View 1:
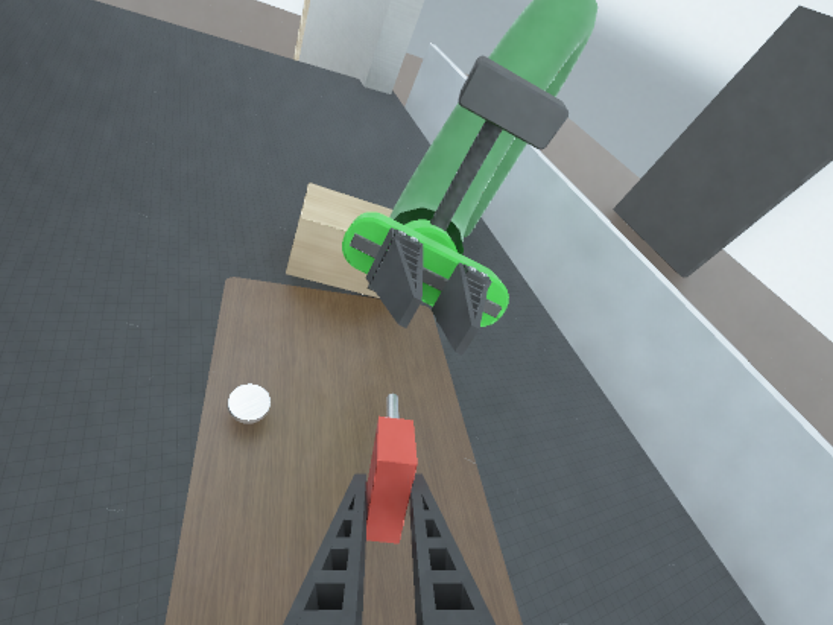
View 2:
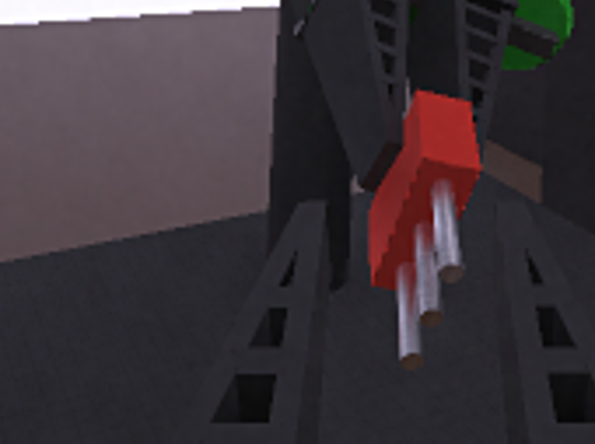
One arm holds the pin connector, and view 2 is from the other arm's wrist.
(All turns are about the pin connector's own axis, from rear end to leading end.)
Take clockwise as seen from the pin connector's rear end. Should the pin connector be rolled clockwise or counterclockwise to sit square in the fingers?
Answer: Counterclockwise
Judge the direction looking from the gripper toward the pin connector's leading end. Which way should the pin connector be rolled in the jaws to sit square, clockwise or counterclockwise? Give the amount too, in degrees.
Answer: 9° counterclockwise
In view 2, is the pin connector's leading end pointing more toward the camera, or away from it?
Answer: Toward
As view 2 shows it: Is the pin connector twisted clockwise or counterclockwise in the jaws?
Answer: Counterclockwise
